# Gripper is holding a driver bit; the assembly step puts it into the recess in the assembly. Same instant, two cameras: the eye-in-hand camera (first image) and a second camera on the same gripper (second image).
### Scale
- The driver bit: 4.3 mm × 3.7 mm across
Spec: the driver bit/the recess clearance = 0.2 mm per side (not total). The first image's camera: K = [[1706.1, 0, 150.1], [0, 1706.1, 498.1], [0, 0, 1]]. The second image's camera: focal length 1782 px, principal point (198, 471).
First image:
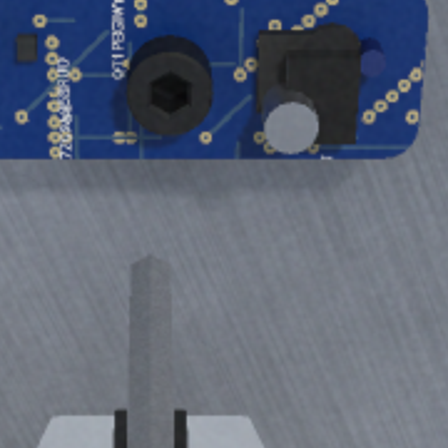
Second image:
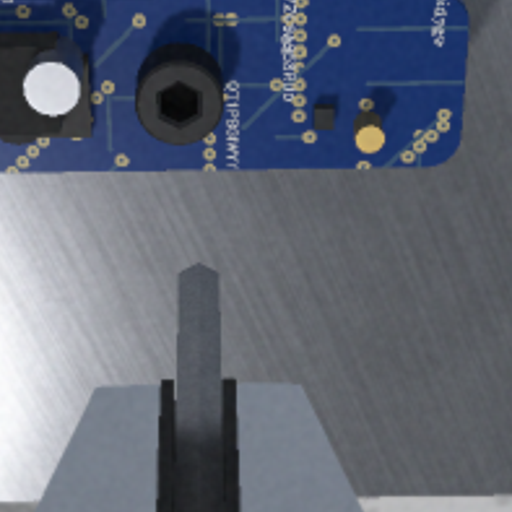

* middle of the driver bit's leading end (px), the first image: (150, 273)
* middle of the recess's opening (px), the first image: (169, 95)
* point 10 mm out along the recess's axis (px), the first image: (170, 128)
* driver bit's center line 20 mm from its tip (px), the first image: (150, 380)
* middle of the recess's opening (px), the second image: (179, 105)
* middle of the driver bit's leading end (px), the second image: (199, 281)
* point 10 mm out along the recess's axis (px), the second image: (178, 141)
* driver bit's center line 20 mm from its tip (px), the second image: (199, 396)
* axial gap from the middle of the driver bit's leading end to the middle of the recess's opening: 43.8 mm
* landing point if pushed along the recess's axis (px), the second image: (199, 97)
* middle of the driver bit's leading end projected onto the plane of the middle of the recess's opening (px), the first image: (150, 102)
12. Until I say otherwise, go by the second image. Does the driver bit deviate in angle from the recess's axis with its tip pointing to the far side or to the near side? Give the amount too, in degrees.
0°
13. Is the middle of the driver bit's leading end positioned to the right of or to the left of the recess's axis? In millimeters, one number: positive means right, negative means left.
2.2
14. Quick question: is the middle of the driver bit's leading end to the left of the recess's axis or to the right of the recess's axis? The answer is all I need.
right
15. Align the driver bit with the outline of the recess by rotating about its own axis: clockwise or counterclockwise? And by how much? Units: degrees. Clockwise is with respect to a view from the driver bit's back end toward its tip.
0°
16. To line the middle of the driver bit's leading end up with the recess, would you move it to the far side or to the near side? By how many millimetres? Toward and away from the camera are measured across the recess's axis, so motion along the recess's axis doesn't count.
0.9 mm to the far side
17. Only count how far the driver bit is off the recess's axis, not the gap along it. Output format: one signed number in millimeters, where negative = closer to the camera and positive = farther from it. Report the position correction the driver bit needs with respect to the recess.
0.9
